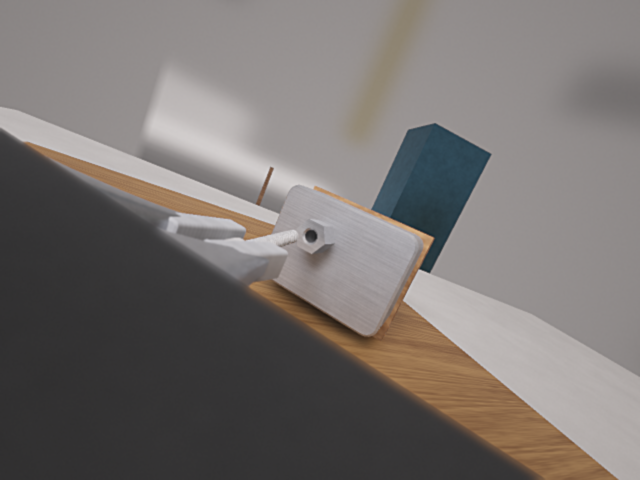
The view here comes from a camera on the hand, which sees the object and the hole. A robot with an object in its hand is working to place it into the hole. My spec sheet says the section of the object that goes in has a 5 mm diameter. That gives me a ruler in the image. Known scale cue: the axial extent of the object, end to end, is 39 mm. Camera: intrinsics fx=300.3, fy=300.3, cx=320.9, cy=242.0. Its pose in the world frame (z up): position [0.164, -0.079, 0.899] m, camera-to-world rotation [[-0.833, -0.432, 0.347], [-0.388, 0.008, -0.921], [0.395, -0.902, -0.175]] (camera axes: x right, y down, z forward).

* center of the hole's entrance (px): (310, 236)
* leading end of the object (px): (293, 236)
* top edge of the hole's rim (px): (310, 229)
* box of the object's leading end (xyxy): [287, 229, 298, 242]
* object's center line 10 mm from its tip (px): (280, 239)
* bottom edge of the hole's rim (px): (310, 243)
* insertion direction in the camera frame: [0.39, -0.01, 0.92]
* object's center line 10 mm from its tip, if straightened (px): (279, 235)
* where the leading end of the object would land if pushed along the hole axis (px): (309, 236)
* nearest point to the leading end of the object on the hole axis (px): (293, 235)
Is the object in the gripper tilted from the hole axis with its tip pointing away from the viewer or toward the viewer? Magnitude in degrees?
away, 2.9°
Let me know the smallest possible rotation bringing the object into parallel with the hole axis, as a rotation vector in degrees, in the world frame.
[6, 0, -6]
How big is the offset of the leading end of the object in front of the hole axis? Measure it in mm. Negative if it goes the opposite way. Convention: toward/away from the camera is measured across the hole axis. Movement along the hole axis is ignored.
-0.1
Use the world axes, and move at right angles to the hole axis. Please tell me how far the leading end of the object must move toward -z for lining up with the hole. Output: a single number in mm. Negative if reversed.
-0.2
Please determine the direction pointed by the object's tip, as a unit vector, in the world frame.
[0.10, -0.99, 0.10]
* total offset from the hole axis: 0.2 mm
